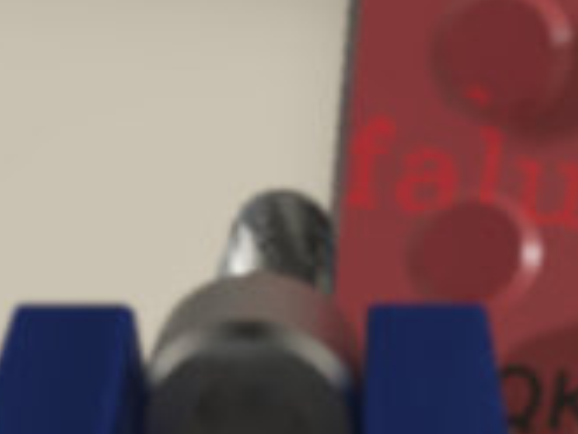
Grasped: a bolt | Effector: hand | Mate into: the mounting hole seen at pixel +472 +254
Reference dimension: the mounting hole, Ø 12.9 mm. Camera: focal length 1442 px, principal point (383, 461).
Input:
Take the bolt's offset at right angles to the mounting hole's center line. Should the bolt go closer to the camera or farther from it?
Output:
Farther
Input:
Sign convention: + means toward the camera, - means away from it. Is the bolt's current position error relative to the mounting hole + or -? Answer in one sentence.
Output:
The error is +.
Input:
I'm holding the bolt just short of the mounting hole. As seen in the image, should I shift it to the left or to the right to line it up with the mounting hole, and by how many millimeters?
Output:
To the right, 21.8 mm
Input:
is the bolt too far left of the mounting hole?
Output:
yes
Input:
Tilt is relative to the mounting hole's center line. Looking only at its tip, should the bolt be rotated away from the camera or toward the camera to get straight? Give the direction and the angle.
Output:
Away from the camera, 2°
